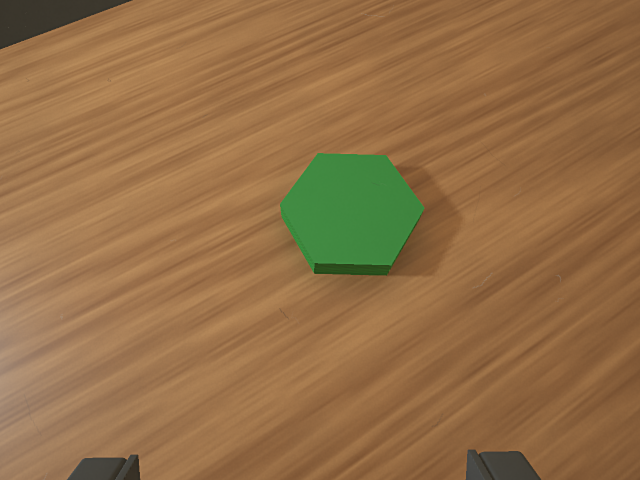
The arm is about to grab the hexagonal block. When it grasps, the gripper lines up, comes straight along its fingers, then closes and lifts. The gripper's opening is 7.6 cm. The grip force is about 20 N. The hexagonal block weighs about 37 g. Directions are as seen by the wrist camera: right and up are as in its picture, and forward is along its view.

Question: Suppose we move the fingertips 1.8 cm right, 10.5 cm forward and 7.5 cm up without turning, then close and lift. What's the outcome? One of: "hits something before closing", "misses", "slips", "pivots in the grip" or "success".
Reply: misses
